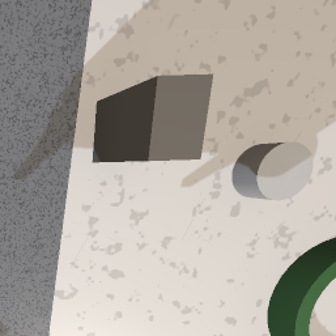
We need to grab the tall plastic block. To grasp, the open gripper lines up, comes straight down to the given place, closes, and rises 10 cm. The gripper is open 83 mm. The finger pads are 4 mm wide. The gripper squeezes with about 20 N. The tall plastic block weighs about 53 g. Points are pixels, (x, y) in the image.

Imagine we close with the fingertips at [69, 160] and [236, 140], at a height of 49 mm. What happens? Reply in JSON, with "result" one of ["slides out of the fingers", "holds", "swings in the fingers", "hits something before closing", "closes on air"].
{"result": "holds"}
